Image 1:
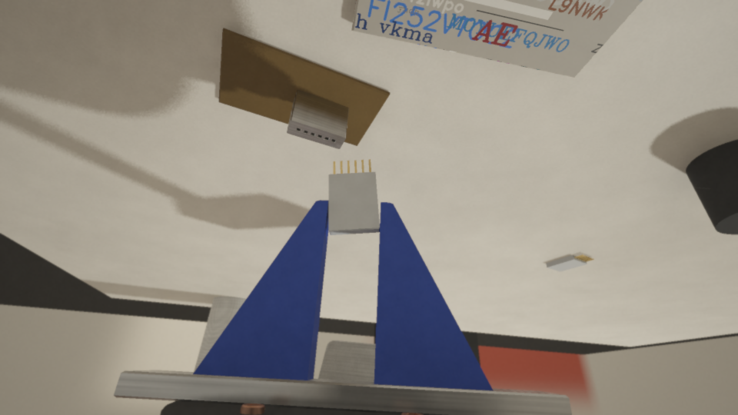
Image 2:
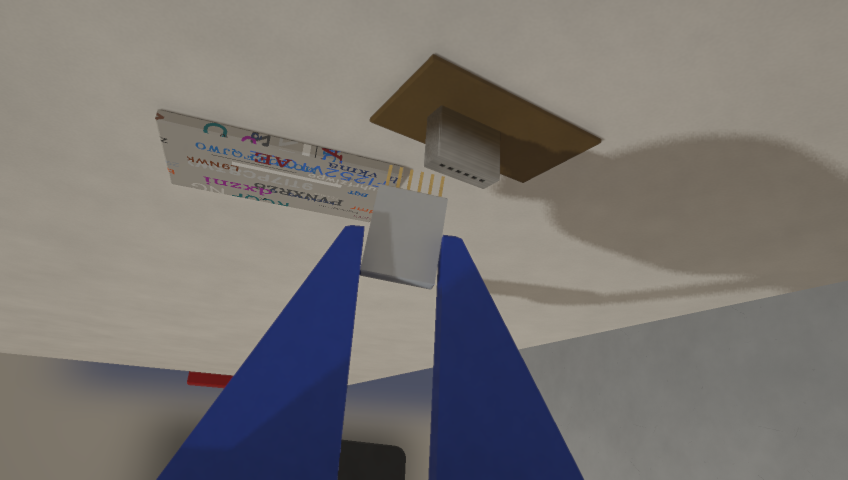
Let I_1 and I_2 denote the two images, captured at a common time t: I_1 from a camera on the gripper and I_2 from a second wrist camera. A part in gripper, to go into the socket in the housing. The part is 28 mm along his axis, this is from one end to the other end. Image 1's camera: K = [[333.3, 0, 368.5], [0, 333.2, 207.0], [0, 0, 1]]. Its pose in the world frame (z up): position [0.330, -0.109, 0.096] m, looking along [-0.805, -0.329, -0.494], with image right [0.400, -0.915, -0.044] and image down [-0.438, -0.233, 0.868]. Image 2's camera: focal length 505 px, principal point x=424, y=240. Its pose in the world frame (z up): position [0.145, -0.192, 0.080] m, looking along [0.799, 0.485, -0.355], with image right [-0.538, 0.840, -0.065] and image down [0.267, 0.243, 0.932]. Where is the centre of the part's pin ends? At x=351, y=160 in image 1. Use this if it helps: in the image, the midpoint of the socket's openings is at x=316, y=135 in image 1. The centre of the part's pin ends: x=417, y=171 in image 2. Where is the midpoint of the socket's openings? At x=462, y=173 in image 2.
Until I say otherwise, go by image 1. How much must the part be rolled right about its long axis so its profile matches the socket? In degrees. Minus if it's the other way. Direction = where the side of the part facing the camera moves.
25
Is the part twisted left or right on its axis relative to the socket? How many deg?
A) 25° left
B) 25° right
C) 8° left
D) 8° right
A
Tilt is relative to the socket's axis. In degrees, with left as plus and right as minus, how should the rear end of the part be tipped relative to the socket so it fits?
+6°
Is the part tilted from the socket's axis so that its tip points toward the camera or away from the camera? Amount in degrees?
toward, 1°
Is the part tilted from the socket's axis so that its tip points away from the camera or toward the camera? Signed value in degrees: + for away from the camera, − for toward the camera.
-1
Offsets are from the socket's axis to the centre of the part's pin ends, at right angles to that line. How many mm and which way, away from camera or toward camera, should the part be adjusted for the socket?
5 mm toward the camera.
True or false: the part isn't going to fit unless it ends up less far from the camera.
True
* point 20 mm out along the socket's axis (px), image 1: x=308, y=183
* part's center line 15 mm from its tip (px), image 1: x=353, y=197
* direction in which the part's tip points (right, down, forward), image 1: [-0.06, -0.89, 0.46]
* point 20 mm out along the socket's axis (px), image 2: x=459, y=245
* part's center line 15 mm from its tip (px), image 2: x=406, y=227
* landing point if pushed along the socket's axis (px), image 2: x=418, y=153
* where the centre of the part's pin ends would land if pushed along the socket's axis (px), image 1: x=352, y=149
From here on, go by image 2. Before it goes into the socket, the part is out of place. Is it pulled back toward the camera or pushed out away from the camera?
Pulled back
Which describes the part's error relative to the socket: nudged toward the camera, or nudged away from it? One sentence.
It's nudged toward the camera.
